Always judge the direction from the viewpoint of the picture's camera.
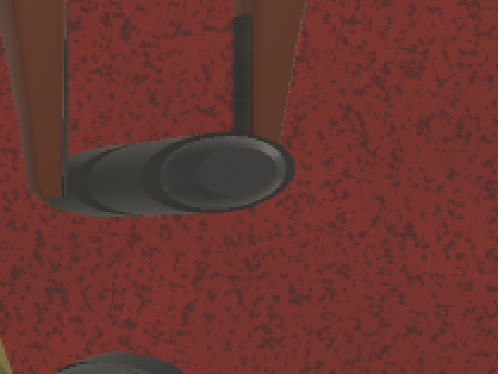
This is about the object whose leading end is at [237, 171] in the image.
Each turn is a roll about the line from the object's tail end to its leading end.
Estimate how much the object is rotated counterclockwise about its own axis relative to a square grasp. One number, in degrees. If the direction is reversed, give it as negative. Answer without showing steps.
5
